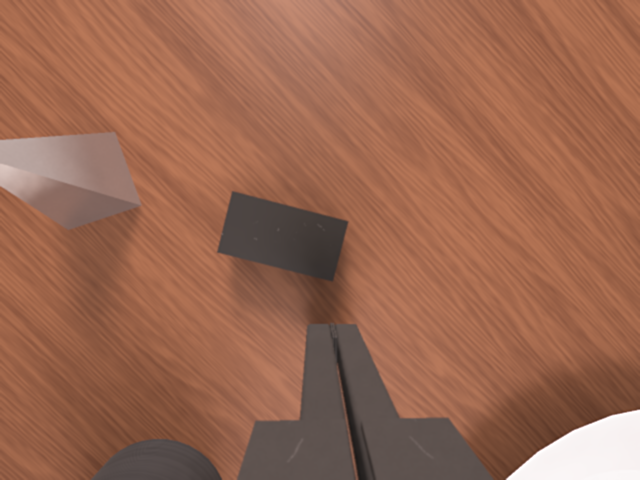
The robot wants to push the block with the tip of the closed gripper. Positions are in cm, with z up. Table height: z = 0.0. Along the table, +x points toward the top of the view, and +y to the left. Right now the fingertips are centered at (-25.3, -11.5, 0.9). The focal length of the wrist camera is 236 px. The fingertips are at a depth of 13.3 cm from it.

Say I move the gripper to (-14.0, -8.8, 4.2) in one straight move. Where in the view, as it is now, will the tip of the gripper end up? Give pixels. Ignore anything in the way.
(271, 98)

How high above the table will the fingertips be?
4.2 cm

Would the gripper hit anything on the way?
Yes.
